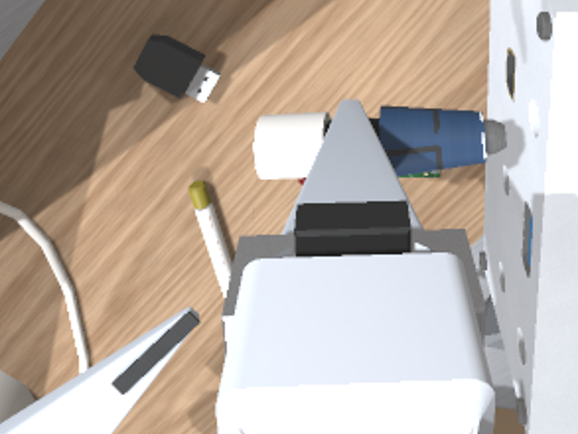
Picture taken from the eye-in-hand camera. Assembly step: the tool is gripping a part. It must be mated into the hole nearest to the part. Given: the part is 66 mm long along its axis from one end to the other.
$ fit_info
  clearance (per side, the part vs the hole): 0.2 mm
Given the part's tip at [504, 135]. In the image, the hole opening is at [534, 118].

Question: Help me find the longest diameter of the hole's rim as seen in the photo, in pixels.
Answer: 37 px
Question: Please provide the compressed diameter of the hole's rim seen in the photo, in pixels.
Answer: 9 px
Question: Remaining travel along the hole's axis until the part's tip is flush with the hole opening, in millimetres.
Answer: 8.1 mm
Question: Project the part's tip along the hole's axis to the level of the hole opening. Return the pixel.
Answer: [535, 134]
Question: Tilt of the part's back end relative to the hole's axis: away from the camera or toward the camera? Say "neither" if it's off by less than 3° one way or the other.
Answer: Away
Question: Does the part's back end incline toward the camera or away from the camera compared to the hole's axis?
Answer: Away
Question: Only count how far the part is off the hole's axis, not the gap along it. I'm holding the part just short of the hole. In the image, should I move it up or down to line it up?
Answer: up
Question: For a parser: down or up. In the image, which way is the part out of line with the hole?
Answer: down
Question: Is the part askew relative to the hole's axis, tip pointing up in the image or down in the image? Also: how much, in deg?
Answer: Up, 1°
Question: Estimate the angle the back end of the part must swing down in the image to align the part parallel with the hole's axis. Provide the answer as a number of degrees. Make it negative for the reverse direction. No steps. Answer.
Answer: -1
